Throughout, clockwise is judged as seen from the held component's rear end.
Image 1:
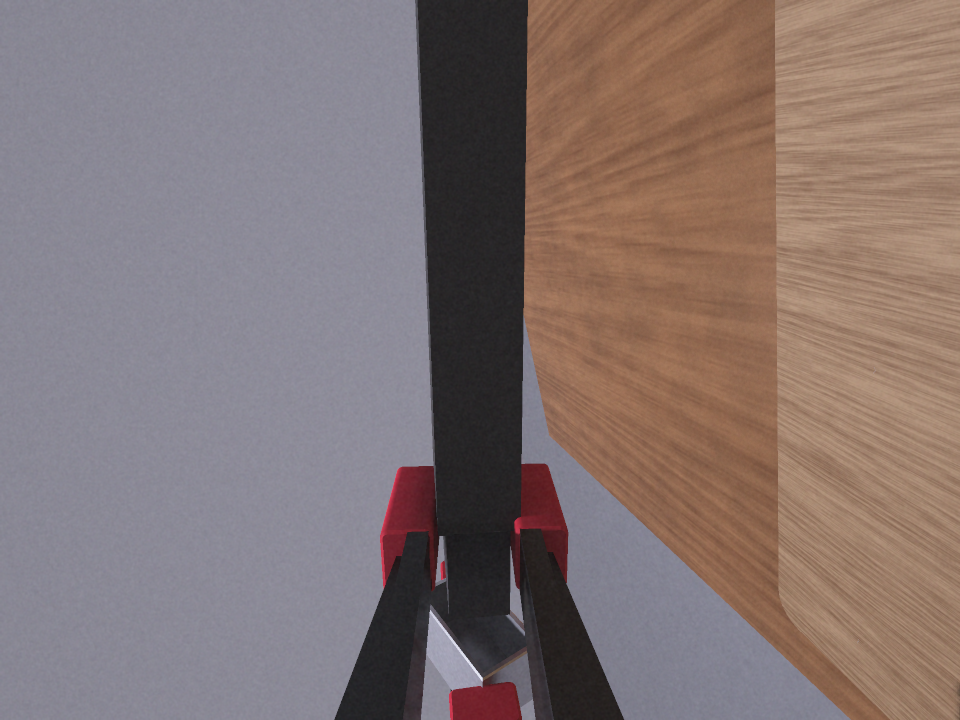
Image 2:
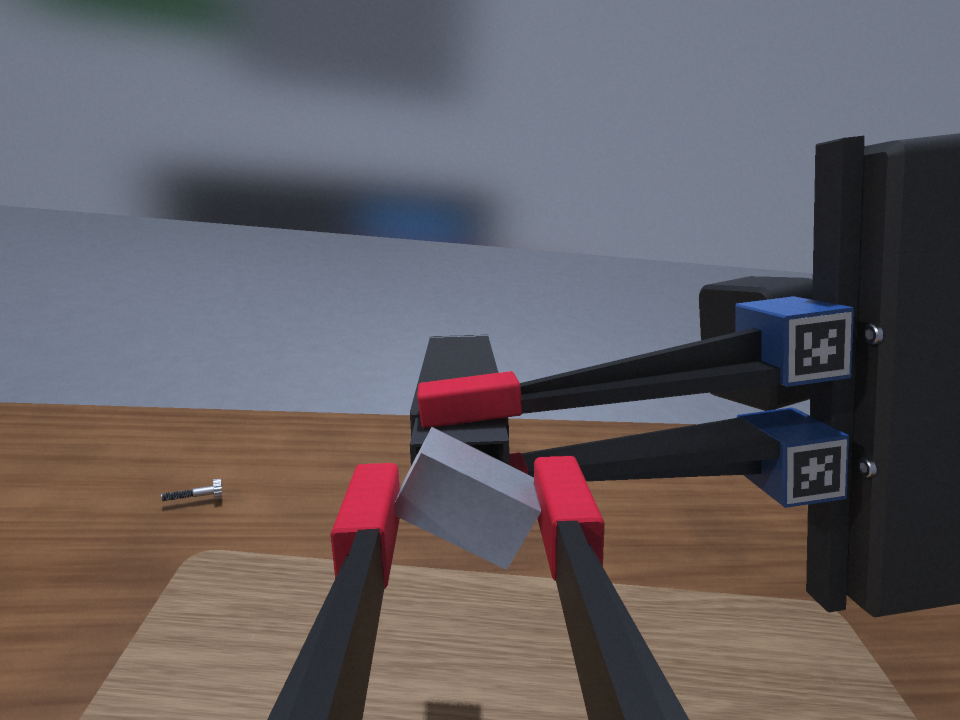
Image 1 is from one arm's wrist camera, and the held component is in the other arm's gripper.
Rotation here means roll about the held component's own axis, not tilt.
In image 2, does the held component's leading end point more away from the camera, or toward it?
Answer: away

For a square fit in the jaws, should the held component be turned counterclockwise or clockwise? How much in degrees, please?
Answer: counterclockwise, 28°
